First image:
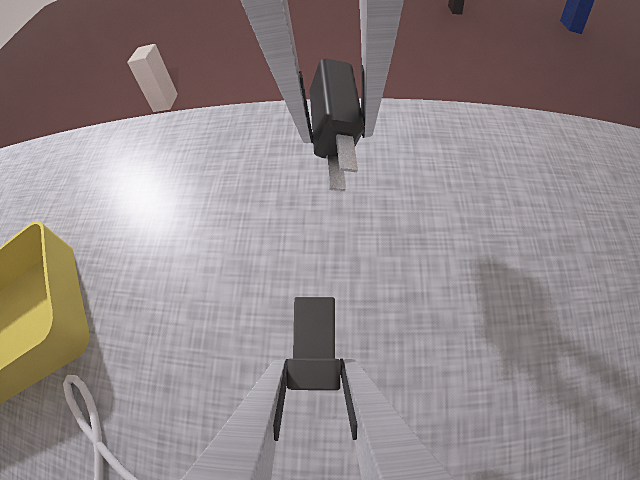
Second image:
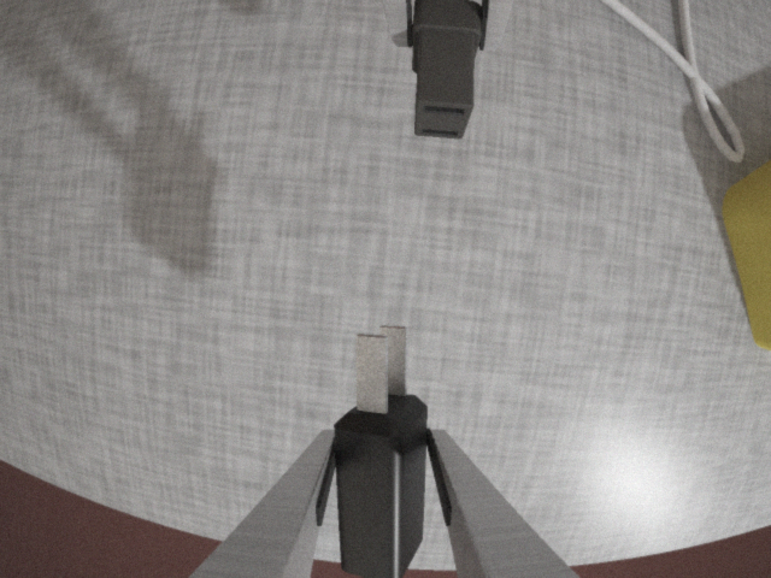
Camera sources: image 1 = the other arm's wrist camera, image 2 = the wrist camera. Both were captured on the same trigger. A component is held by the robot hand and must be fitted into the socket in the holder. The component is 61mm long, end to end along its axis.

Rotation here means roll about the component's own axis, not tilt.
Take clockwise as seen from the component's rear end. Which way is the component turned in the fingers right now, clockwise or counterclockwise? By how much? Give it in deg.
Counterclockwise, 21 degrees
